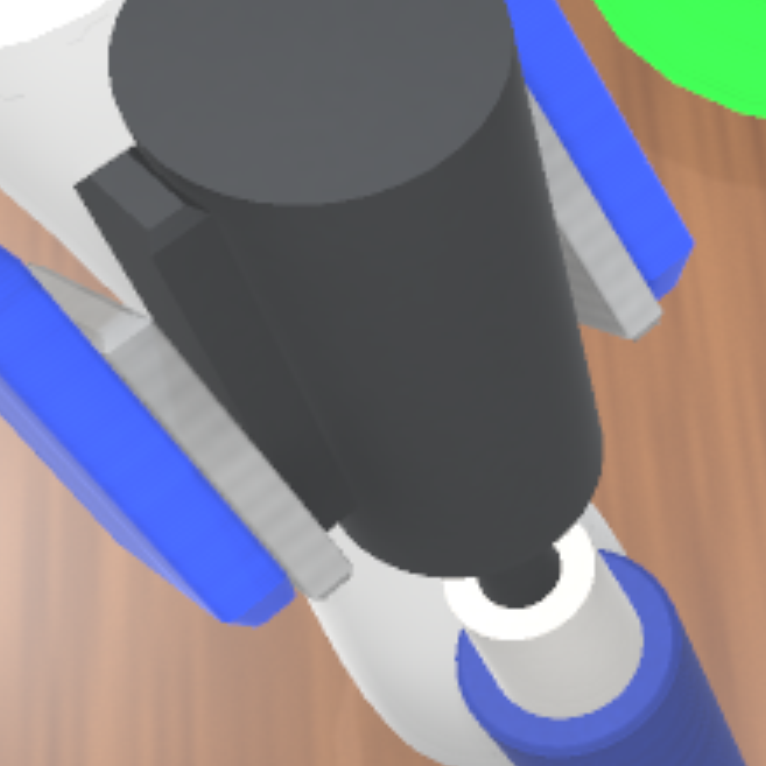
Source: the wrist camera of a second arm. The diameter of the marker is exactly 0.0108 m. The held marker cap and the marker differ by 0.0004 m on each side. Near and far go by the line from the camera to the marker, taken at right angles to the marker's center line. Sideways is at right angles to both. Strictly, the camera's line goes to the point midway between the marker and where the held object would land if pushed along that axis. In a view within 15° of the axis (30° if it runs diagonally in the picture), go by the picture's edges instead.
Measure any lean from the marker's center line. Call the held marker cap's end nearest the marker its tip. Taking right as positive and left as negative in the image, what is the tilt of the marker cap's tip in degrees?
-5.5°
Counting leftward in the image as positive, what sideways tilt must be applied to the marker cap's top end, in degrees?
5.5°
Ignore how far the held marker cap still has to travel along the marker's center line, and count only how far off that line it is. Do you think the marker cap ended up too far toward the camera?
Yes
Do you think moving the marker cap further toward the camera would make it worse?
Yes
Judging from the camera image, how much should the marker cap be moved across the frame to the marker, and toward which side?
1 mm toward the left
